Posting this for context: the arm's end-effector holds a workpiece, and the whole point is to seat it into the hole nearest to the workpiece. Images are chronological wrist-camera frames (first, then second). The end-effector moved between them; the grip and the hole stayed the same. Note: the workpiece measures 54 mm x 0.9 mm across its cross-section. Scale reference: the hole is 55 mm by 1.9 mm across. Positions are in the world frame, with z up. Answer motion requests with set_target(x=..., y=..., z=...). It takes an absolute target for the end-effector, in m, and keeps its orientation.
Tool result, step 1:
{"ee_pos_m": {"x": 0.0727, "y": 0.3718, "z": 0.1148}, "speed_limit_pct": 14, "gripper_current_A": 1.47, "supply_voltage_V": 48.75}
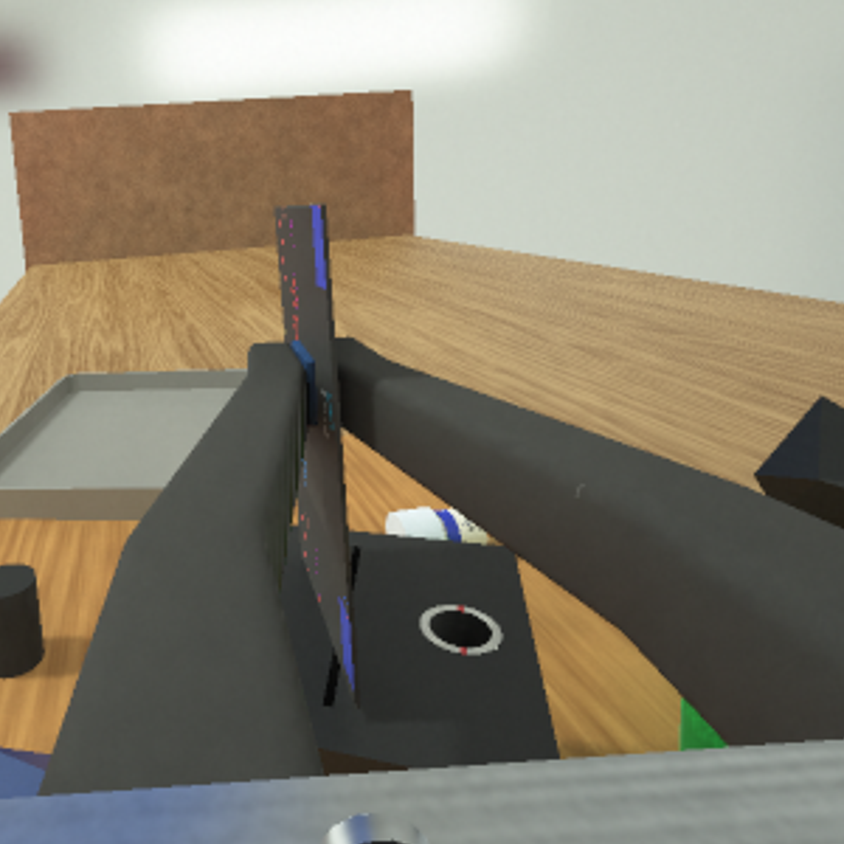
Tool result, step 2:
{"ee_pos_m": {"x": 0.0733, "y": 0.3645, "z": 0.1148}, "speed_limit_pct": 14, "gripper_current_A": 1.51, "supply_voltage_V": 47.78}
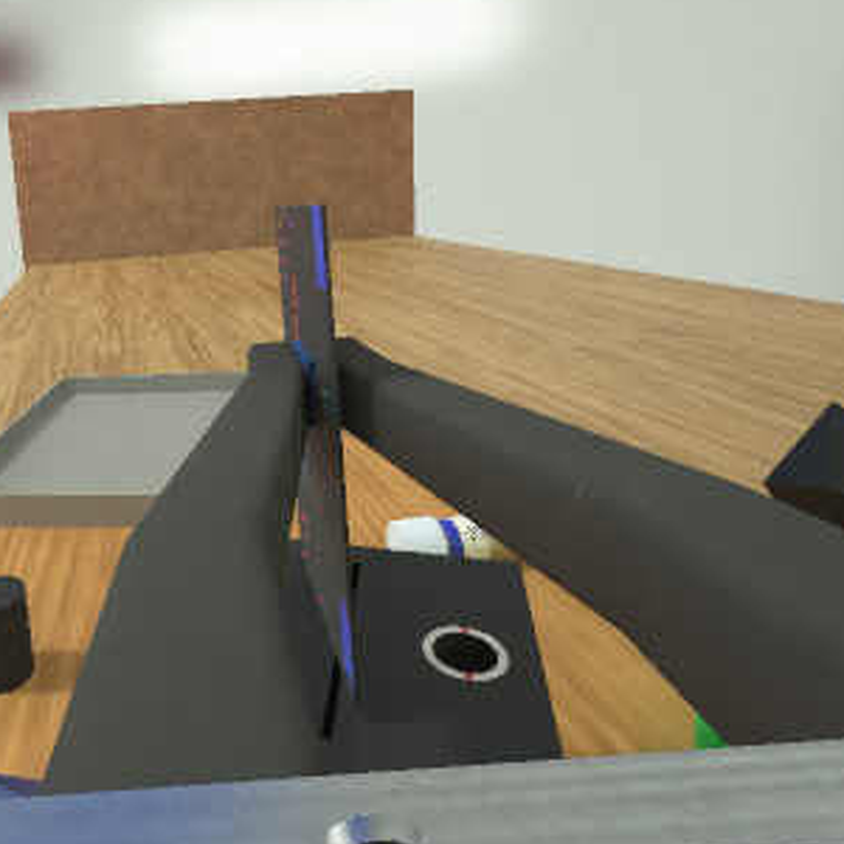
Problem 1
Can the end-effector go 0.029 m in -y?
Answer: set_target(x=0.0733, y=0.3355, z=0.1148)

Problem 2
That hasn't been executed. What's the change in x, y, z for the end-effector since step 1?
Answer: {"x": 0.0006, "y": -0.0073, "z": 0.0000}

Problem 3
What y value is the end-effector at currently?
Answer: 0.3645 m

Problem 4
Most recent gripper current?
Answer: 1.51 A
